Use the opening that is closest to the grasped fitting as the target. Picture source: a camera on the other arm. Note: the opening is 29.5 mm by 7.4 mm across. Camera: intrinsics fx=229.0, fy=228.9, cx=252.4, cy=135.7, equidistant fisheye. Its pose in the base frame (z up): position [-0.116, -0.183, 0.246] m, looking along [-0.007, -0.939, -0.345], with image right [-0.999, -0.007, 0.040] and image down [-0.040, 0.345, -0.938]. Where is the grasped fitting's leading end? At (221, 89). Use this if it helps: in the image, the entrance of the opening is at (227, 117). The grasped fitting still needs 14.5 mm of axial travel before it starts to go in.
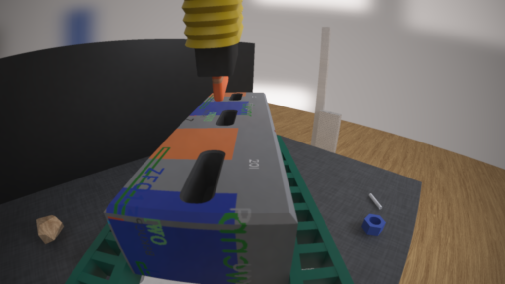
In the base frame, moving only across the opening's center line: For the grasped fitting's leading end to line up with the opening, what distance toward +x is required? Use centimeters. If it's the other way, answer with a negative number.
-0.25
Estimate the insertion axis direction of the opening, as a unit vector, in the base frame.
[-0.05, 0.00, -1.00]
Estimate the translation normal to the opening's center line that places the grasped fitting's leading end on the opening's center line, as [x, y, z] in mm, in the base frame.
[-2.5, 0.3, 0.1]
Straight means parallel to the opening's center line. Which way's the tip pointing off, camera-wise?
Away from the camera.
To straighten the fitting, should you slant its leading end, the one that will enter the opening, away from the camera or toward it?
toward
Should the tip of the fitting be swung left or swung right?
It should be swung left.
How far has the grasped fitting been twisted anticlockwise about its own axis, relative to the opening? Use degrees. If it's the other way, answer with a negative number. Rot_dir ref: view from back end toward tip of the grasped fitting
0
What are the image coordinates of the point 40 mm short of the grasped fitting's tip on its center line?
(217, 11)
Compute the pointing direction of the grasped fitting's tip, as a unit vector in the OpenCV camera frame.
[0.00, 0.80, 0.61]
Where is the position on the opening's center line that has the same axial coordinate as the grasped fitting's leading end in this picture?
(226, 89)
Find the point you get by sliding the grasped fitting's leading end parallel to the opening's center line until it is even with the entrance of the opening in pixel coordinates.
(222, 116)
